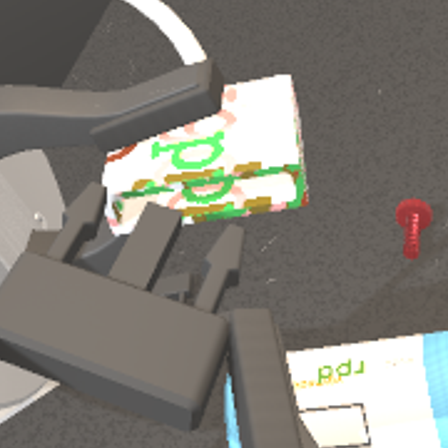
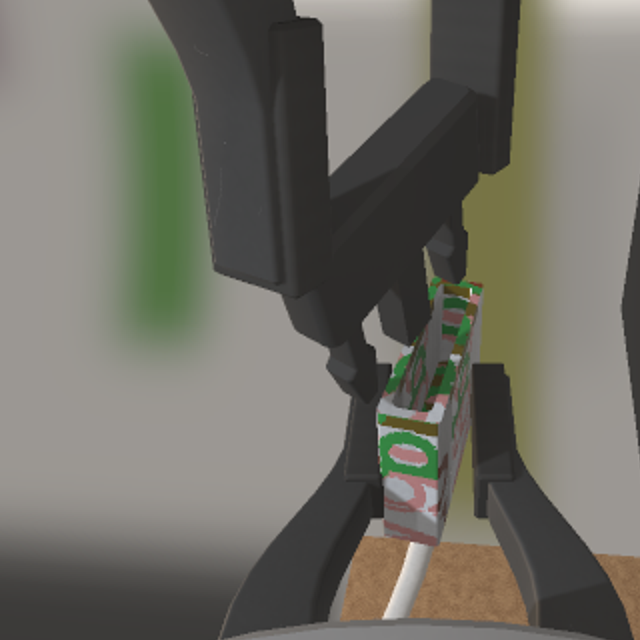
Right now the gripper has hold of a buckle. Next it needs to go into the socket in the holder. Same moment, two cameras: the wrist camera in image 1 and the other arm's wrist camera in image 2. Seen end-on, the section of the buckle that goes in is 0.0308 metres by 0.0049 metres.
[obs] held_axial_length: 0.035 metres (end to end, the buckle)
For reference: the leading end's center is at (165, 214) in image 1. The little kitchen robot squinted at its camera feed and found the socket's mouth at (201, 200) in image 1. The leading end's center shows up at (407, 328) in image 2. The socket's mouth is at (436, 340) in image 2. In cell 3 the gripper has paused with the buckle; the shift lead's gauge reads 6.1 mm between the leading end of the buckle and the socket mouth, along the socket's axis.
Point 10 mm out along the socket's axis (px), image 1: (200, 239)
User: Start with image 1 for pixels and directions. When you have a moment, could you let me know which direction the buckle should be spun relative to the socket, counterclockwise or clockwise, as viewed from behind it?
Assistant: Counterclockwise
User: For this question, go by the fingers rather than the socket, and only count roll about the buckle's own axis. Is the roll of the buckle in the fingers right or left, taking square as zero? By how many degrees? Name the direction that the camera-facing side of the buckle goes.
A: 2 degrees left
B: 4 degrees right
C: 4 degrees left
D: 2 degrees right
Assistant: D
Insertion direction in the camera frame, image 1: [0.12, -0.57, 0.81]
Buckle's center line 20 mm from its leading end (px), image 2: (393, 241)
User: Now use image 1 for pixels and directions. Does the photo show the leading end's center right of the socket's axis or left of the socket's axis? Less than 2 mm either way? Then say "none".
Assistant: Left
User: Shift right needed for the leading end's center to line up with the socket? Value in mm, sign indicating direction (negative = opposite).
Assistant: 6
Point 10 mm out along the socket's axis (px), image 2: (436, 290)
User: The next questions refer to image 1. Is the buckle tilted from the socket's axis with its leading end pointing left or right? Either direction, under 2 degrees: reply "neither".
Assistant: Right
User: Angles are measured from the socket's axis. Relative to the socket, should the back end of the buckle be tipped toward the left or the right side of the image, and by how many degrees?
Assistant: Toward the right side, 16 degrees
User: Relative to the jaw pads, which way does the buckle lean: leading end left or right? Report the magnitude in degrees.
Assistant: 23 degrees right
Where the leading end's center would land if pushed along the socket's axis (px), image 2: (408, 358)
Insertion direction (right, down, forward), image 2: [-0.01, 0.85, 0.52]
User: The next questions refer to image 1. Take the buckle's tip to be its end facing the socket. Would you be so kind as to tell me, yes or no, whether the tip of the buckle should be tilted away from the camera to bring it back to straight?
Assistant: Yes
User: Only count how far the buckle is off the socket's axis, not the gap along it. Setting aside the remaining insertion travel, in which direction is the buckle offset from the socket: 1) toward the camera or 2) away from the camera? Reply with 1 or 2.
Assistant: 1
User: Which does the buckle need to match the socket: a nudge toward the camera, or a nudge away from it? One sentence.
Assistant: It needs a nudge away from the camera.
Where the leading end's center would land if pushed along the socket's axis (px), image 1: (167, 191)
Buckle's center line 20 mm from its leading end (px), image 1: (120, 302)
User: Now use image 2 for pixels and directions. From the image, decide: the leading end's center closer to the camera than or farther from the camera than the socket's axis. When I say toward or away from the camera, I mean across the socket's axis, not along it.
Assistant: Closer
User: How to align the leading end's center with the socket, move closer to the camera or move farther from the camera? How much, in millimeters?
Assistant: 4 mm farther
